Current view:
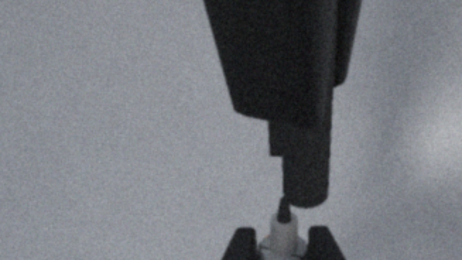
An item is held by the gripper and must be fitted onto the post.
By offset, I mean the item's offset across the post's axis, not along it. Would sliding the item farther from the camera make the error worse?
No

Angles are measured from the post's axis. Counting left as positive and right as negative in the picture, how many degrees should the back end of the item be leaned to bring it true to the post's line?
-2°

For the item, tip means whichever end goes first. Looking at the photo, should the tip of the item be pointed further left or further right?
It should be pointed further left.

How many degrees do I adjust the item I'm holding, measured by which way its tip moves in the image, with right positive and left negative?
-2°

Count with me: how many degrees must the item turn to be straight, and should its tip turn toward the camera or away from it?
6 degrees, toward the camera.

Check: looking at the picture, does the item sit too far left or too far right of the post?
Too far right

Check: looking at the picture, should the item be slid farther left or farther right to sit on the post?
Farther left
